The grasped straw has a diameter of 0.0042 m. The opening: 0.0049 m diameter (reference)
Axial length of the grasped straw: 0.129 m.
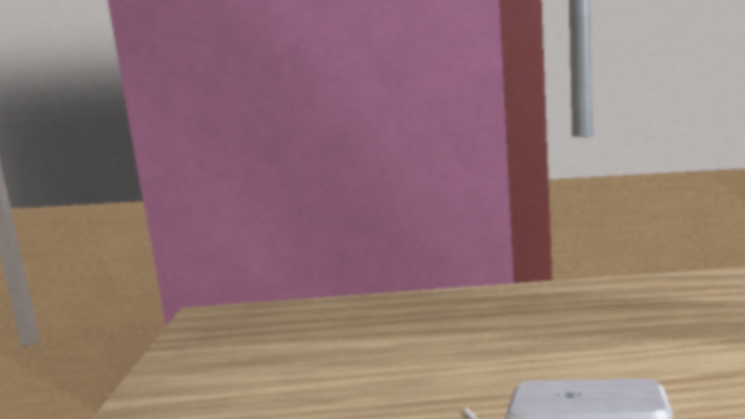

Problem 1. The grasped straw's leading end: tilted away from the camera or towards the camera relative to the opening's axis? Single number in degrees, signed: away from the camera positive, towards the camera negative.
0

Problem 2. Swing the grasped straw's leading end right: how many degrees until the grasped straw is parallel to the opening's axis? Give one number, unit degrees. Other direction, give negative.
0
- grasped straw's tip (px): x=582, y=136
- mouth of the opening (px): x=569, y=394
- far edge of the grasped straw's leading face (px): x=582, y=136
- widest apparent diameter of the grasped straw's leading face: 22 px
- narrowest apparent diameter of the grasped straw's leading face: 1 px
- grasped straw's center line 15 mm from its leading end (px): x=581, y=56
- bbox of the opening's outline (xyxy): [556, 391, 581, 398]
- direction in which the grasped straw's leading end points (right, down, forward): [0.02, 1.00, 0.04]

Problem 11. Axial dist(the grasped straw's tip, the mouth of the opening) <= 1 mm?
no
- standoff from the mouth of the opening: 49.4 mm
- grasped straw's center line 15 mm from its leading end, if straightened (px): x=581, y=56
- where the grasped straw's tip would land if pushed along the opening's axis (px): x=586, y=393
